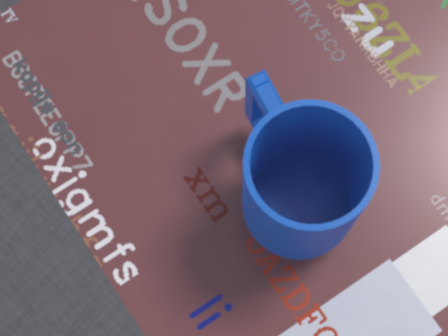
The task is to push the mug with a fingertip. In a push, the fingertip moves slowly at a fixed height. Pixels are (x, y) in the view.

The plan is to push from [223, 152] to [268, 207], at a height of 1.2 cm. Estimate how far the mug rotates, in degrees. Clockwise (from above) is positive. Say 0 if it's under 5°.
-29
